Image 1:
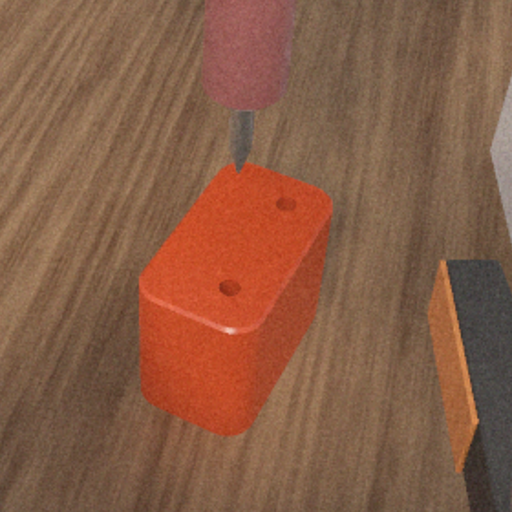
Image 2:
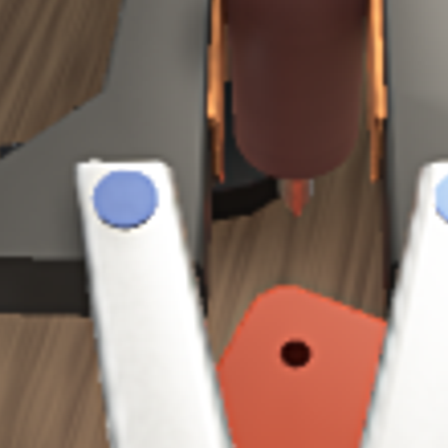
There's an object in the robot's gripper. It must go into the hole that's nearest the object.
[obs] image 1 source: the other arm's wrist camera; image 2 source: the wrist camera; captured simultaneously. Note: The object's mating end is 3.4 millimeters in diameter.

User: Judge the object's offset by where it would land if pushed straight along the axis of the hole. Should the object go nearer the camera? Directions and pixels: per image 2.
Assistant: Yes

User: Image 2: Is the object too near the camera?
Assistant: No
